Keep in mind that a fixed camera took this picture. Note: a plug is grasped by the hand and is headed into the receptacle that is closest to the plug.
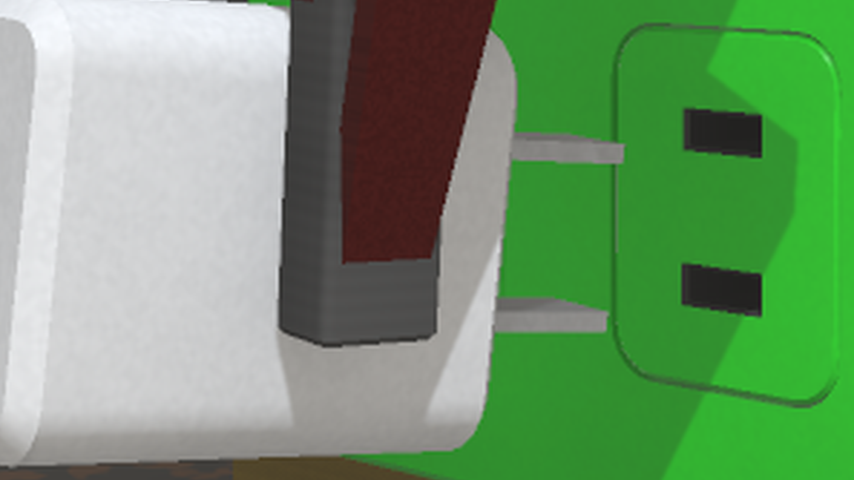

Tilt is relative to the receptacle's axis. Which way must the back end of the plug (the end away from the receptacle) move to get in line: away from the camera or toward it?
Toward it
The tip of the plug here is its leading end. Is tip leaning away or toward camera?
toward
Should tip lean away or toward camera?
away
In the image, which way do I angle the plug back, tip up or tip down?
Tip up
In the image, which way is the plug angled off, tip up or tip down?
Tip down
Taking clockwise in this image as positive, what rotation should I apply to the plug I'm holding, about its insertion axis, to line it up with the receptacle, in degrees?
-3°
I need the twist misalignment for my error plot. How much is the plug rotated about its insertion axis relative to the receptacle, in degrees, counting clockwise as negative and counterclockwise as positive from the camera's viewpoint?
-3°
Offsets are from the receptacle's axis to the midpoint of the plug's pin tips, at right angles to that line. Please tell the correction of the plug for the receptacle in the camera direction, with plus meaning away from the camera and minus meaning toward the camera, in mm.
+1 mm
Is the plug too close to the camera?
Yes.
